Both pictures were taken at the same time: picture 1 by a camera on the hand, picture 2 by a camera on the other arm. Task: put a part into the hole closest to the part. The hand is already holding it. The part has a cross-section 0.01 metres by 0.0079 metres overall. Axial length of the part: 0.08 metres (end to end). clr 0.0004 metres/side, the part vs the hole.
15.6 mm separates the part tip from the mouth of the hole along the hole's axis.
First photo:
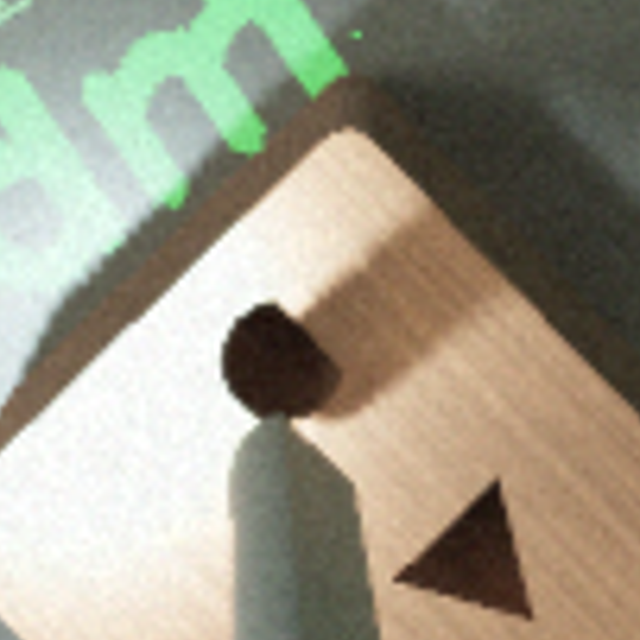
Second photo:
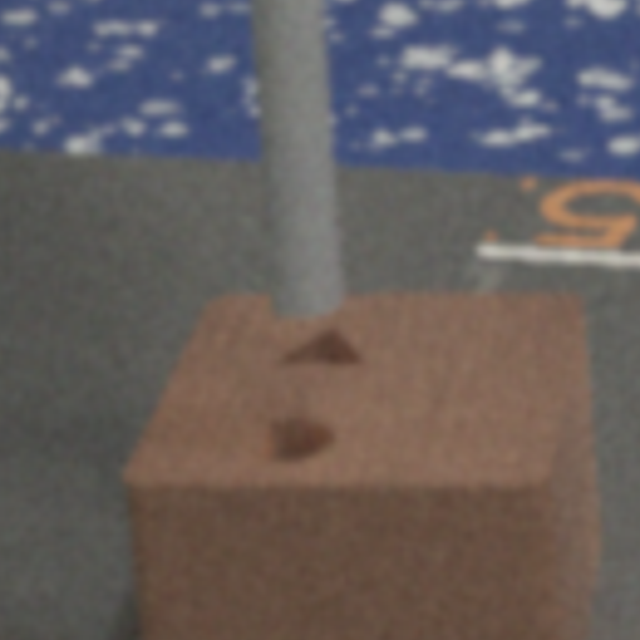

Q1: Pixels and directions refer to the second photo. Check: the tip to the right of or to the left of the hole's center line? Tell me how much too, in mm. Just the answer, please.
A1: right, 3.0 mm

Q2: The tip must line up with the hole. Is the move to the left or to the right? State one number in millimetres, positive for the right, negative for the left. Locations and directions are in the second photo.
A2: -3.0

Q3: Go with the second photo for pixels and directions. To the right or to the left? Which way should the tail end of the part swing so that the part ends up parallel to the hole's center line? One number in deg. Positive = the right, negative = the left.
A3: -1

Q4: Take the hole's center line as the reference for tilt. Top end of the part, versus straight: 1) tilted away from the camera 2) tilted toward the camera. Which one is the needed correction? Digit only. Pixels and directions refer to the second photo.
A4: 2

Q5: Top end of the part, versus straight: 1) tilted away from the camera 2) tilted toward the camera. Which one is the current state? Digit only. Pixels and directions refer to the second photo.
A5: 1

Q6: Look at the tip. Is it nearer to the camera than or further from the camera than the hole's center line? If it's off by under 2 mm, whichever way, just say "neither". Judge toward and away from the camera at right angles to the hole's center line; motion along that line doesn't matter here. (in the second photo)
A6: further
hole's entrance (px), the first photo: (282, 360)
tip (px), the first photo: (292, 473)
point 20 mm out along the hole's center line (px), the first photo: (270, 434)
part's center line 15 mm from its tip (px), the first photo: (300, 559)
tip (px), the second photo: (301, 304)
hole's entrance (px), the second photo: (289, 440)
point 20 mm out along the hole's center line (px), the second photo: (275, 285)
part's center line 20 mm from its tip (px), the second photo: (290, 142)
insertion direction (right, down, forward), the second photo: [0.08, 0.98, 0.18]
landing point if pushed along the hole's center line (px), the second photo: (312, 423)
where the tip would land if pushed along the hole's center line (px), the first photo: (299, 413)
